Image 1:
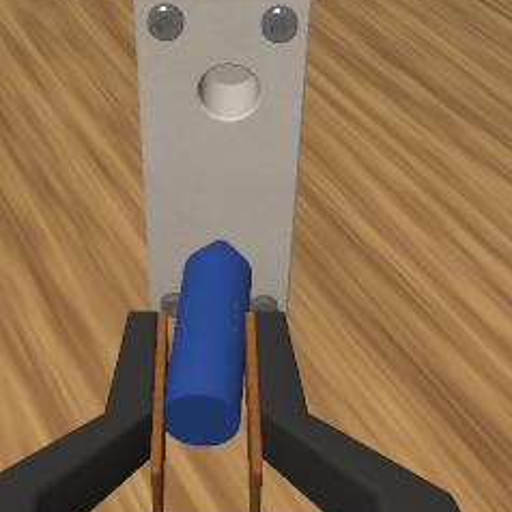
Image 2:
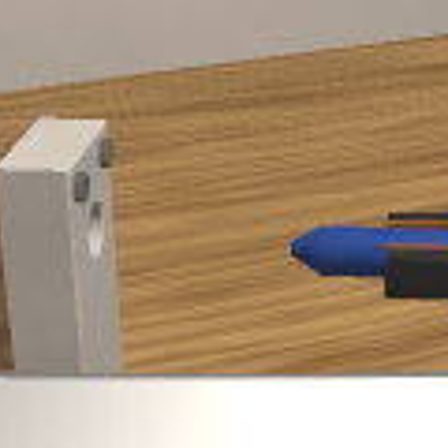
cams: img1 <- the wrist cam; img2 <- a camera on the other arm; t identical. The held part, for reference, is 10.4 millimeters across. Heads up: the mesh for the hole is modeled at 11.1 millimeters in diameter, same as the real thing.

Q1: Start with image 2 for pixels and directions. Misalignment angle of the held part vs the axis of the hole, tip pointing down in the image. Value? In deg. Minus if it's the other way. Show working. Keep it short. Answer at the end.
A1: Tip at (291, 248)
10 mm back along its center line: (340, 251)
If it were straight, that would be at (340, 250)
The difference has a component of 0.9 px down in the image
At about 4.88 px/mm, that's 0.9 / 4.88 = 0.2 mm
Its tail end leans asin(0.2 / 10) = 1° that way, so its tip points up in the image
Answer: -1
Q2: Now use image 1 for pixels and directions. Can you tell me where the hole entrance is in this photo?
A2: (228, 93)
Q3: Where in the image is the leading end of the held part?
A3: (220, 247)
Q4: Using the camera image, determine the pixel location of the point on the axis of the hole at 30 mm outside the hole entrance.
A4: (224, 190)
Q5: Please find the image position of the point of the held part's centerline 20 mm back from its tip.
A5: (210, 336)
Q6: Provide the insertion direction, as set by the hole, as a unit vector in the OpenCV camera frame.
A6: [0.04, -0.70, 0.71]
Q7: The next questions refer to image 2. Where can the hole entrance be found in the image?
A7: (96, 229)
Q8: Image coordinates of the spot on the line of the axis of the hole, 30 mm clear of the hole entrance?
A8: (236, 235)
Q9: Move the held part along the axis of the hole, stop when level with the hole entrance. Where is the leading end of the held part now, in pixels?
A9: (96, 240)
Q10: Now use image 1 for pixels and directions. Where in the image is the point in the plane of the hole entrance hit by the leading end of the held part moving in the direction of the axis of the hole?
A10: (227, 104)
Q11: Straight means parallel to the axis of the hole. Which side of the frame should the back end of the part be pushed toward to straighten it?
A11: Right
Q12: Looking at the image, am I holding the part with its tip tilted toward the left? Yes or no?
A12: No
